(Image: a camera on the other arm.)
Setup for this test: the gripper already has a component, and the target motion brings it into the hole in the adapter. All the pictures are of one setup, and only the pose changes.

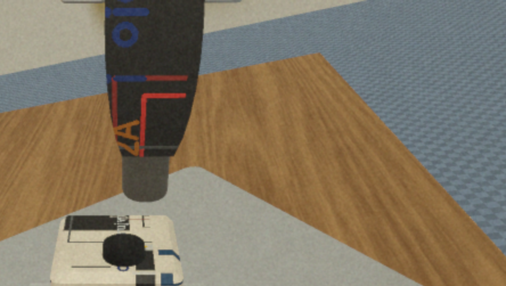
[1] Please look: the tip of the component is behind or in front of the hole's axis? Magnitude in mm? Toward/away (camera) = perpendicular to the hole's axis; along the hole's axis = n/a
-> In front, 0.3 mm
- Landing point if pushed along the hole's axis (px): (142, 250)

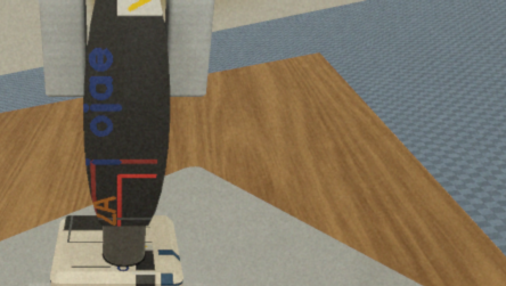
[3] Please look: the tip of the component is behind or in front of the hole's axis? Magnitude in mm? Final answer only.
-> 0.0 mm
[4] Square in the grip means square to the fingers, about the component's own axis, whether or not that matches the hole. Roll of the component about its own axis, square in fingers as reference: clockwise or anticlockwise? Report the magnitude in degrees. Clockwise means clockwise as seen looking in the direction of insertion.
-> 0°
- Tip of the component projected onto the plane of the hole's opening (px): (123, 249)
